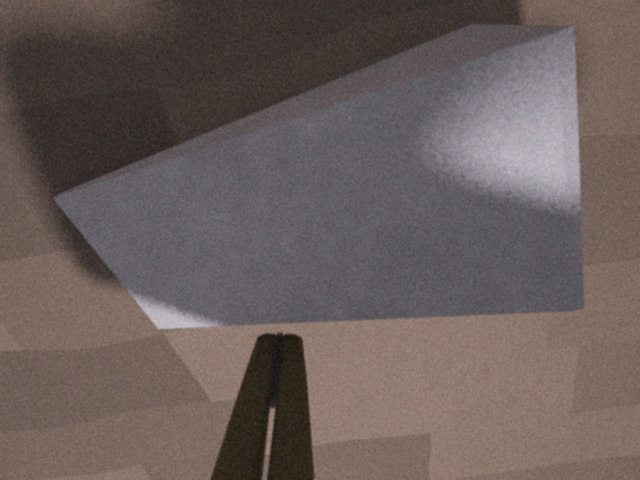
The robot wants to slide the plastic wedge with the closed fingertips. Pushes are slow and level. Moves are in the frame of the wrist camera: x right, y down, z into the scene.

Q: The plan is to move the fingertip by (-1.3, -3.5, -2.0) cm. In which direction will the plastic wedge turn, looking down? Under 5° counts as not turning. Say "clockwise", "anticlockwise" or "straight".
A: clockwise
